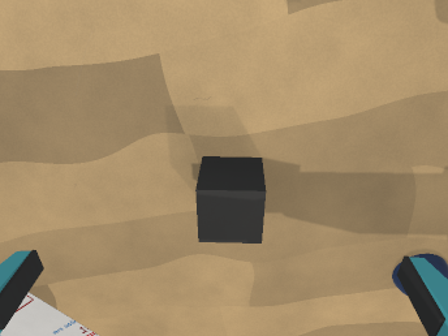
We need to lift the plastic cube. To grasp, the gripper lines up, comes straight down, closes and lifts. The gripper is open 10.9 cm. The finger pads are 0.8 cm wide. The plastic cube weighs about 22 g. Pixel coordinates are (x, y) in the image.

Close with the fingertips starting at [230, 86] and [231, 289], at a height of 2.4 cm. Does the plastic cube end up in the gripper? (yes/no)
yes
